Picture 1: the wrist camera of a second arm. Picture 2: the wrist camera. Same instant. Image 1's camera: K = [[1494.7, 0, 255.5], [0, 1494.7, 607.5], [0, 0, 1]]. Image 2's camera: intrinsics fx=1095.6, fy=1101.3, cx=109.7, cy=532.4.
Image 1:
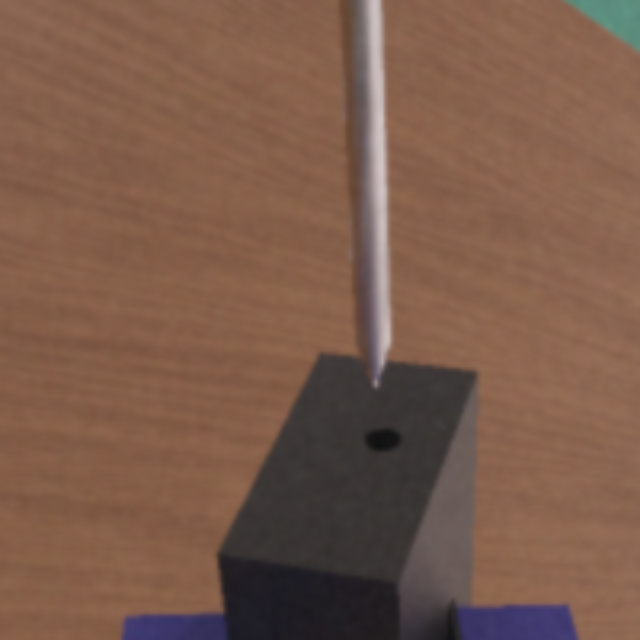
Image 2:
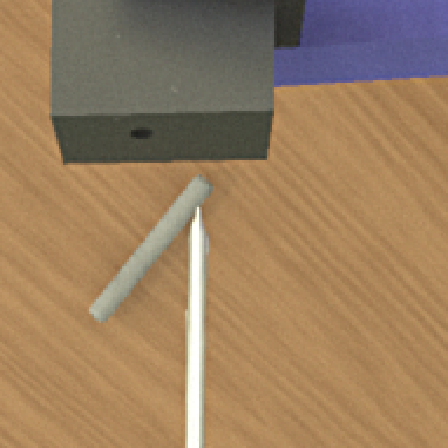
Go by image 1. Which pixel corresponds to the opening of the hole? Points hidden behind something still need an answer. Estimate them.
(383, 439)
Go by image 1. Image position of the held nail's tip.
(374, 385)
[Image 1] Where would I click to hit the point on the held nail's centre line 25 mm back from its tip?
(362, 67)
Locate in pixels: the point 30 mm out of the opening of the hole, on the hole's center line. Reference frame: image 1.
(375, 104)
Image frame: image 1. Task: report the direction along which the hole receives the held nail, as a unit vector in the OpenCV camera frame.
[0.08, 0.73, 0.68]
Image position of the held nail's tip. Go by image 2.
(198, 207)
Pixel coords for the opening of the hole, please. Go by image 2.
(142, 133)
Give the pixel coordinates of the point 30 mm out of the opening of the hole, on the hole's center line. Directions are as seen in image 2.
(140, 352)
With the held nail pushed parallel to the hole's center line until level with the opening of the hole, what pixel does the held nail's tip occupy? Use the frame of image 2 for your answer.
(198, 127)
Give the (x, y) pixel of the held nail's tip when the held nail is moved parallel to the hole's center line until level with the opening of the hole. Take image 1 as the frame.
(377, 497)
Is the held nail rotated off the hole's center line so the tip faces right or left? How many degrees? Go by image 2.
0 degrees
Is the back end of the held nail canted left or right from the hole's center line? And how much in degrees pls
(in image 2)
0 degrees
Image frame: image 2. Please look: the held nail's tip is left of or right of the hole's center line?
right
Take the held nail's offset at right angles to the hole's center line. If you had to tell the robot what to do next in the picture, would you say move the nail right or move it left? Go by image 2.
I'd say move it left.
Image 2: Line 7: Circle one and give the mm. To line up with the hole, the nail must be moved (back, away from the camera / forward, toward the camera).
Back, away from the camera, 1.7 mm
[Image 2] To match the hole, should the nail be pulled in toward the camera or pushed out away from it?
Pushed out
